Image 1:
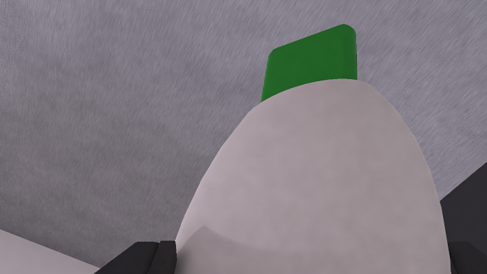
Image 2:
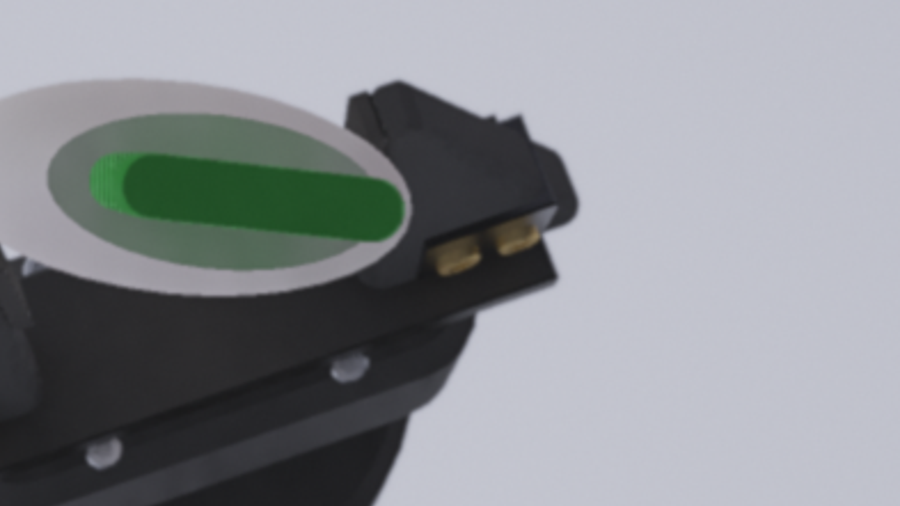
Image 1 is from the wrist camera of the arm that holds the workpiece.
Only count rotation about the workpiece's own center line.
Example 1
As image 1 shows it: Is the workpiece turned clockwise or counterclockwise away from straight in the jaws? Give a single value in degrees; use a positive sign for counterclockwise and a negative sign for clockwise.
+25

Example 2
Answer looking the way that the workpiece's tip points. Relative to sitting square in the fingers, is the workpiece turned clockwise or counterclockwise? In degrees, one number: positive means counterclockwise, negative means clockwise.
+25

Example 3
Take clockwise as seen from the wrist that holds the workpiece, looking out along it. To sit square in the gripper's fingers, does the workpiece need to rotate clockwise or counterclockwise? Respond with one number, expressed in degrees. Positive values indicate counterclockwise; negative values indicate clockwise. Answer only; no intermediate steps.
-25

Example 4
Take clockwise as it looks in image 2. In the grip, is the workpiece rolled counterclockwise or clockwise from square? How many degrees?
clockwise, 25°
